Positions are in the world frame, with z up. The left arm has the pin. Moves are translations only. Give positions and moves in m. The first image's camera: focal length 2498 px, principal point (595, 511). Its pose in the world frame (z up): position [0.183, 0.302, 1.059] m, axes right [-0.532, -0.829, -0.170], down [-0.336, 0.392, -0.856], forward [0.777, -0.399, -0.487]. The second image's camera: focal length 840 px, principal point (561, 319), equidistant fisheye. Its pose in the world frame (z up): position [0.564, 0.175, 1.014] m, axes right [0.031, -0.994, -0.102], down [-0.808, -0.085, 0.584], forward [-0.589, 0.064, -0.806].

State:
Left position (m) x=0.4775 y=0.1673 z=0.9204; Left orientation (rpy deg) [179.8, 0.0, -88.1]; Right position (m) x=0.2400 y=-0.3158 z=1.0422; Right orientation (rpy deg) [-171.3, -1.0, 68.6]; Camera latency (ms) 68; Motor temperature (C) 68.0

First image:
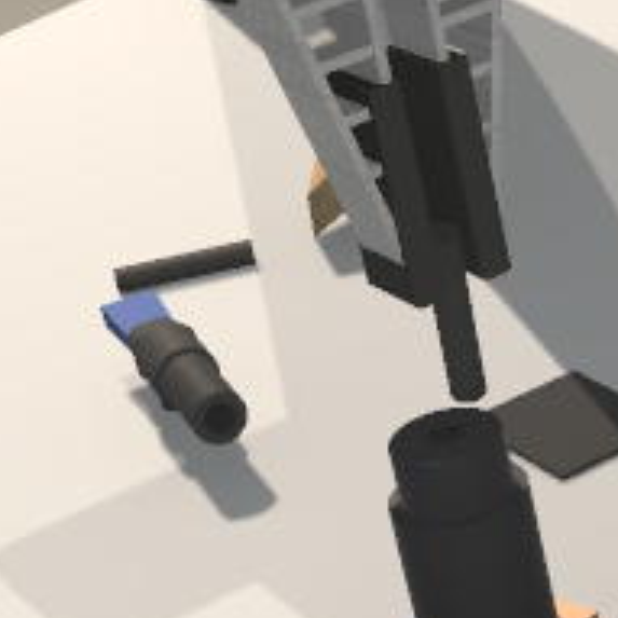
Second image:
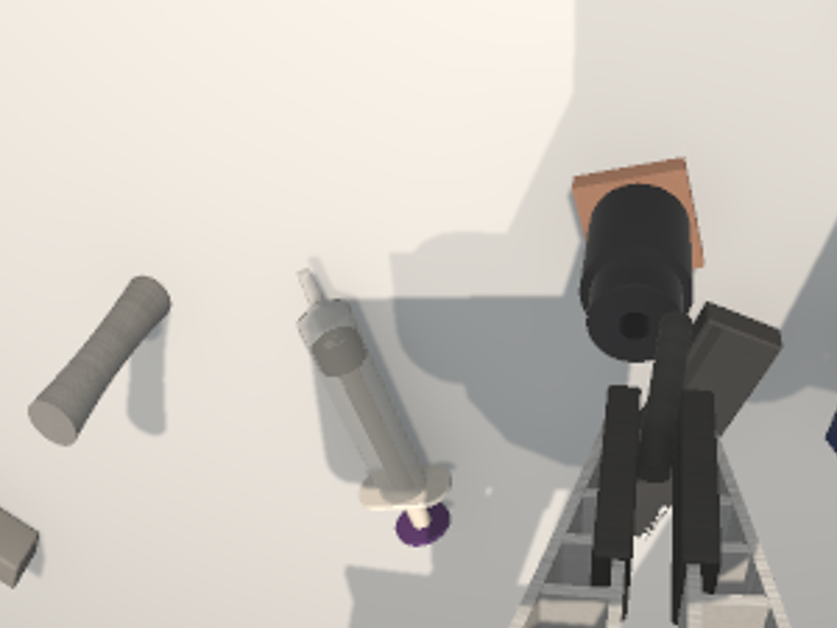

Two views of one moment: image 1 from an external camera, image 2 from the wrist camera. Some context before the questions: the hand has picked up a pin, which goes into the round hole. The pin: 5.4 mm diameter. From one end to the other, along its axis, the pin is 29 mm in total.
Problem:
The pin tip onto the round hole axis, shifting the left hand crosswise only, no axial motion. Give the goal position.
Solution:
x=0.4738 y=0.1742 z=0.9204
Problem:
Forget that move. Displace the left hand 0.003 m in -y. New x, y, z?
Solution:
x=0.4775 y=0.1643 z=0.9204
